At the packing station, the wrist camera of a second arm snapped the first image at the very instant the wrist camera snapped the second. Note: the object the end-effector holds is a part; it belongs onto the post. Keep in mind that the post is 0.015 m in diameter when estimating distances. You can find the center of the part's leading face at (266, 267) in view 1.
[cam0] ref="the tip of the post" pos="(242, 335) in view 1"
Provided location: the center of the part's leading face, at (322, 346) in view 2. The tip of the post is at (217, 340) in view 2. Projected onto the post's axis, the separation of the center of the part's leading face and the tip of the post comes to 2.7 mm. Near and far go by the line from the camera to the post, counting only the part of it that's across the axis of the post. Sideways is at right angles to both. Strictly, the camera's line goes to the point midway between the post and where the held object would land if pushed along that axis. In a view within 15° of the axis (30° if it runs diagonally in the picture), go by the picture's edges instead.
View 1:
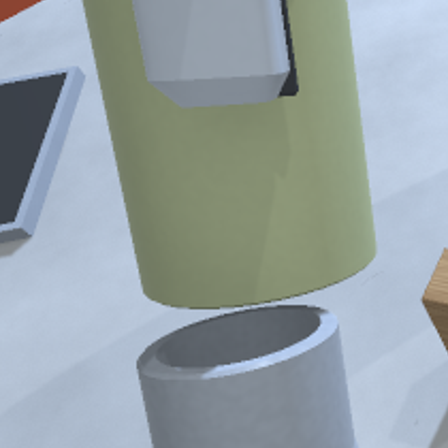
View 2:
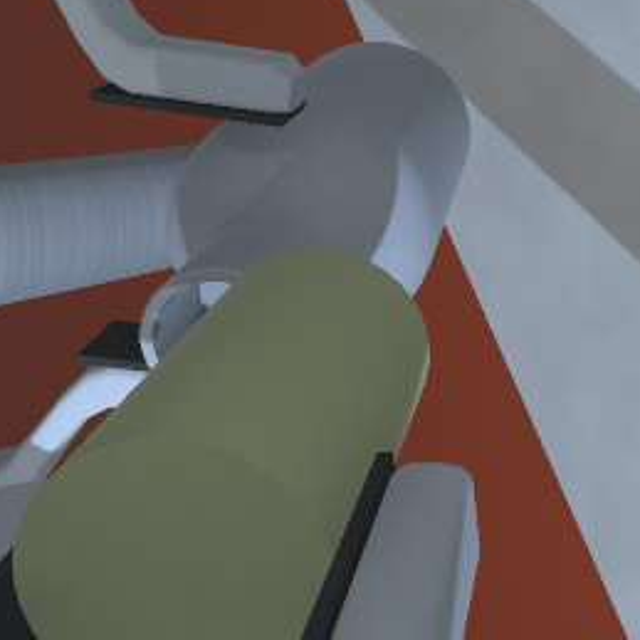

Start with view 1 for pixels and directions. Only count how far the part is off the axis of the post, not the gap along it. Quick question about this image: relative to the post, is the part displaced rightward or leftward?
It's displaced rightward.
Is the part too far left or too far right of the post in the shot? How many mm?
Right, 3 mm
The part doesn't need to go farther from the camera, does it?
No, it doesn't.
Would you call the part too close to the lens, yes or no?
No
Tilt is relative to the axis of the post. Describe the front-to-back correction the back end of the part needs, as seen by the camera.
Leaning away from the camera
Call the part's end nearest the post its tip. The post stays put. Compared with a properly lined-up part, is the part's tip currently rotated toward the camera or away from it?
The tip is rotated 4° away from the camera.
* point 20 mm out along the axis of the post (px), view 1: (200, 90)
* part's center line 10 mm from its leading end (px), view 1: (250, 165)
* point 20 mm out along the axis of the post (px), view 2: (105, 484)
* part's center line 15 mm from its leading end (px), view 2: (255, 455)
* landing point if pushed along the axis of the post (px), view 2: (330, 331)
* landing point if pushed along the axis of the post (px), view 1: (271, 294)
